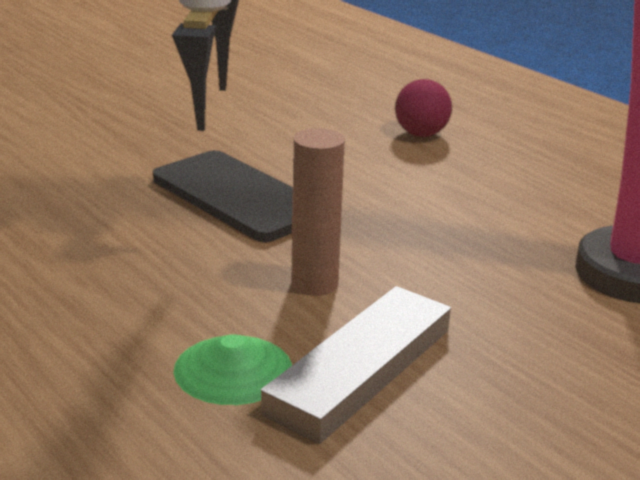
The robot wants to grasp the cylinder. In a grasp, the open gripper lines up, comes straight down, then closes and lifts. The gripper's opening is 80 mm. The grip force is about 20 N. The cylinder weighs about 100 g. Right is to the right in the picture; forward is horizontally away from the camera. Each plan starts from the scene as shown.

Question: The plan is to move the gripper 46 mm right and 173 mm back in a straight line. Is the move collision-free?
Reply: Yes

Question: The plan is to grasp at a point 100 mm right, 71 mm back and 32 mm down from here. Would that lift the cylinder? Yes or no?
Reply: No

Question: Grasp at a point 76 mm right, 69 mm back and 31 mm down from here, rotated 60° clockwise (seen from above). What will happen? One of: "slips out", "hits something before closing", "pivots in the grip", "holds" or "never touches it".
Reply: holds

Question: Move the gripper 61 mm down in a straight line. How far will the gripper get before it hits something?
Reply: All the way

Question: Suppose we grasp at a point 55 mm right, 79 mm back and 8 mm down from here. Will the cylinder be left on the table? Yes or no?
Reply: Yes

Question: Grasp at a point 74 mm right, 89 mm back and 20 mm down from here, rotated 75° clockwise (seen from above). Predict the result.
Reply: It slips out as the fingers close.

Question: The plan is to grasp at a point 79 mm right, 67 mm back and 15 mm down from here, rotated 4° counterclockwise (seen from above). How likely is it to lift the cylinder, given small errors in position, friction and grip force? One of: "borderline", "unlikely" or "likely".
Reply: likely

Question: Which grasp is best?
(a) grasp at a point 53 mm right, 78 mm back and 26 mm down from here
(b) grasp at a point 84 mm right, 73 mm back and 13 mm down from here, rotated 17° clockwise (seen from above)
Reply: (b)

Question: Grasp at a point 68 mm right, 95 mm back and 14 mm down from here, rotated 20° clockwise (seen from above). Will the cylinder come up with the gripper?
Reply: No

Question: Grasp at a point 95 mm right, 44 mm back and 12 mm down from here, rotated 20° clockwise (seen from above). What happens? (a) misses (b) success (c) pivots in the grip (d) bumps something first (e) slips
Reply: d

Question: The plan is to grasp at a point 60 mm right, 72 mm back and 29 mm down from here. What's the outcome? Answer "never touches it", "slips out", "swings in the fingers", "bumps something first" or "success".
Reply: slips out

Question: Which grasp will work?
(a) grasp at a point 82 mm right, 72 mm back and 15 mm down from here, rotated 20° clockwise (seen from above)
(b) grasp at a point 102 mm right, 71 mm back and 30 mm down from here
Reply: (a)

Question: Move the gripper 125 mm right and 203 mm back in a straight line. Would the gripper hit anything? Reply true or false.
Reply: true

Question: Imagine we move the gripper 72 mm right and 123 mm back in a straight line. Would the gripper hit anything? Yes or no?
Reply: Yes
